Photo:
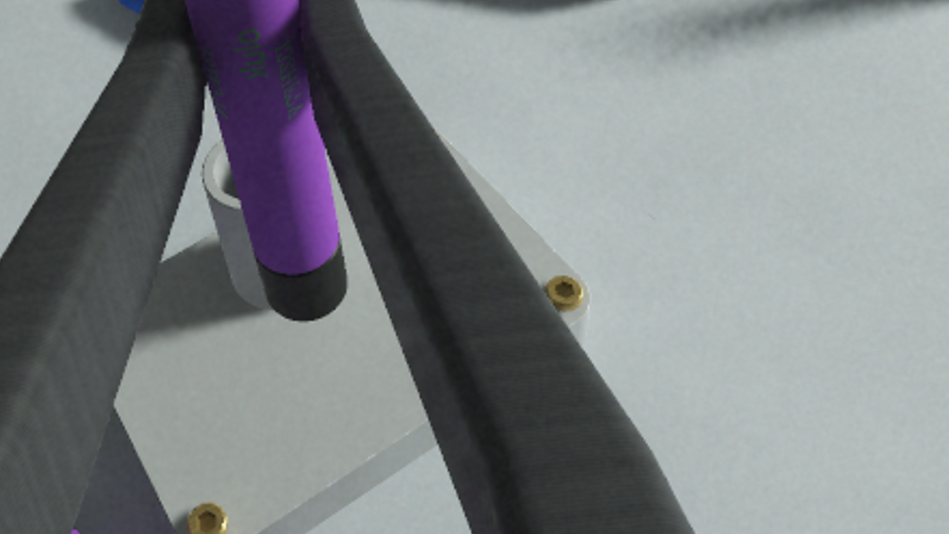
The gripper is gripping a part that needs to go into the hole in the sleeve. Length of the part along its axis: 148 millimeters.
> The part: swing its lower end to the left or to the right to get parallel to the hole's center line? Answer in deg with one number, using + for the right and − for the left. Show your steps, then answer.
Lower end at (306, 286)
50 mm back along its center line: (261, 85)
If it were straight, that would be at (262, 84)
The difference has a component of 1.8 px to the left
At about 7.37 px/mm, that's 1.8 / 7.37 = 0.2 mm
Its upper end leans asin(0.2 / 50) = 0° that way
Final answer: 0

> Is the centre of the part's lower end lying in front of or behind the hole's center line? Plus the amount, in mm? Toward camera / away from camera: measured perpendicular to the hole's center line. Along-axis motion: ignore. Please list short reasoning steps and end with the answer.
Lower end at (306, 286), hole at (253, 166)
Gap along the axis ≈ 0.2 mm
Pushed straight in, it lands at (306, 287)
Its miss has a component of 129.3 px toward the viewer
Scale that way ≈ 4.7 px/mm
Offset = 129.3 / 4.7 = 27.5 mm
Final answer: 27.5 mm in front

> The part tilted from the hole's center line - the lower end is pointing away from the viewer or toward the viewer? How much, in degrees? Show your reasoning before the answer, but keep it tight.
Lower end at (306, 286)
50 mm back along its center line: (261, 85)
If it were straight, that would be at (262, 84)
The difference has a component of 0.5 px toward the viewer
At about 5.38 px/mm, that's 0.5 / 5.38 = 0.1 mm
Its upper end leans asin(0.1 / 50) = 0° that way
Final answer: 0°
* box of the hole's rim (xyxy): [213, 135, 293, 200]
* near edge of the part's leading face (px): (314, 318)
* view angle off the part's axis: 33°
